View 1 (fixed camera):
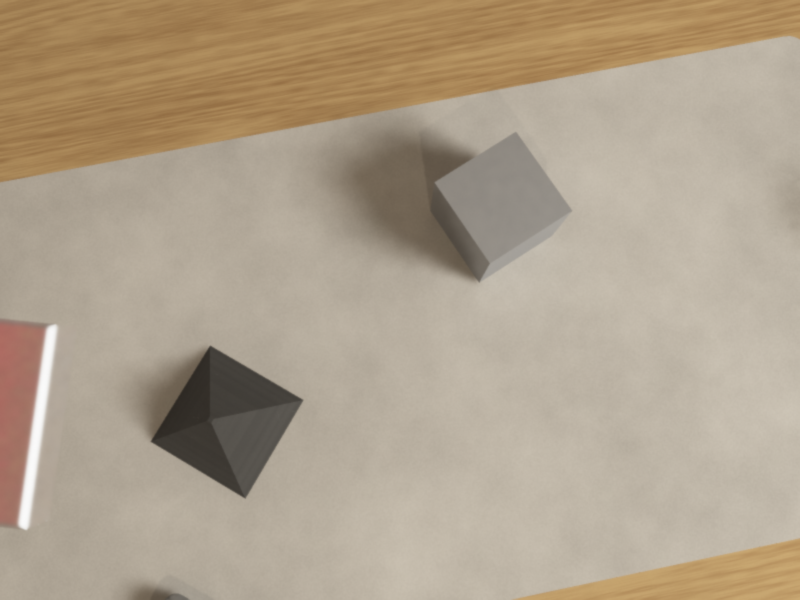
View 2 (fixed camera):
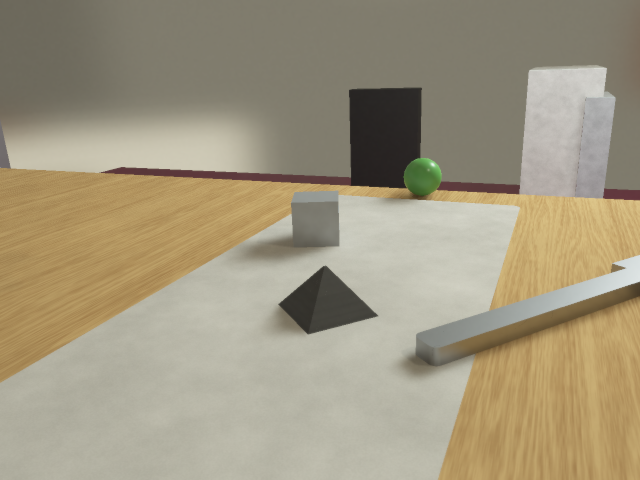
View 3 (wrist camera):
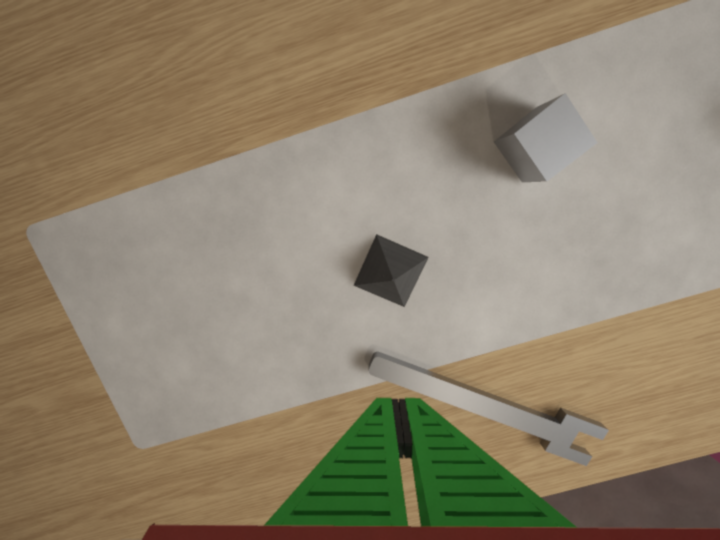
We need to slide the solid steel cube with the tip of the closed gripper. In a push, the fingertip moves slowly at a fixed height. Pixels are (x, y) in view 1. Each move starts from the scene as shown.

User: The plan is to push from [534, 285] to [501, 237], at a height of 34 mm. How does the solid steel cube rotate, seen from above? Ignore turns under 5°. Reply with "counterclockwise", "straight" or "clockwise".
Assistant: clockwise

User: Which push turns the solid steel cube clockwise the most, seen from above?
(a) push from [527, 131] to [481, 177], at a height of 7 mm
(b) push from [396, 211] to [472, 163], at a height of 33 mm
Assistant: (b)

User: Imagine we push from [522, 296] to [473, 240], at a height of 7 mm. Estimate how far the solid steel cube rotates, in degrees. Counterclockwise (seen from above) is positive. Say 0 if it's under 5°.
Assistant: -39
